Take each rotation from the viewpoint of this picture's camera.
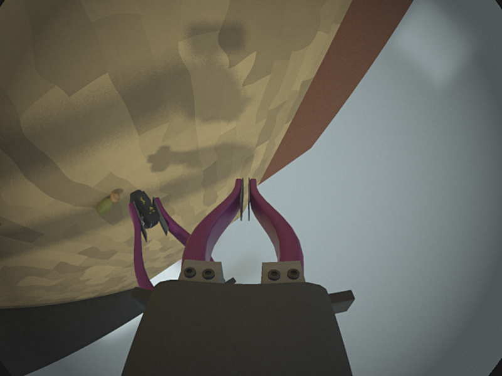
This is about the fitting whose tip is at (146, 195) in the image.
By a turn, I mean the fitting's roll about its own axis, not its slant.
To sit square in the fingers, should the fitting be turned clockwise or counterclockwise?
Clockwise
